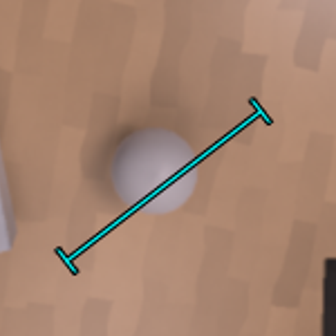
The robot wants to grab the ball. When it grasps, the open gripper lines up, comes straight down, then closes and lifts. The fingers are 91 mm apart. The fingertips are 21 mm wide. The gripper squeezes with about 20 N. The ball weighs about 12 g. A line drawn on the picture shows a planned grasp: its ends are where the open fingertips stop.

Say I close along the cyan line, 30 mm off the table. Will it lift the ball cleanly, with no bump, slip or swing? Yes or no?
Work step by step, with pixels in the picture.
Open fingertips: (66, 260) and (260, 111)
Way in: clear.
The fingers overlap it by 3 mm from their tips.
They meet a corner or a slope.
That's too steep for friction to hold.
Answer: No
